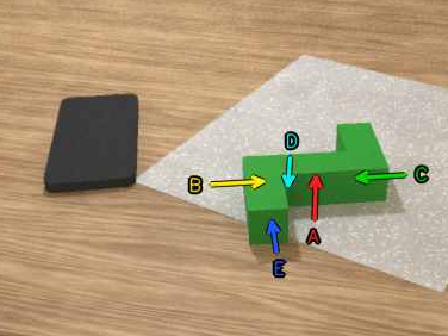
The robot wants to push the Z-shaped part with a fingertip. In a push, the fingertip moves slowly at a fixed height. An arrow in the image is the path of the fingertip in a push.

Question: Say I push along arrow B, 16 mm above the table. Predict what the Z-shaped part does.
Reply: It slides along with almost no turn.
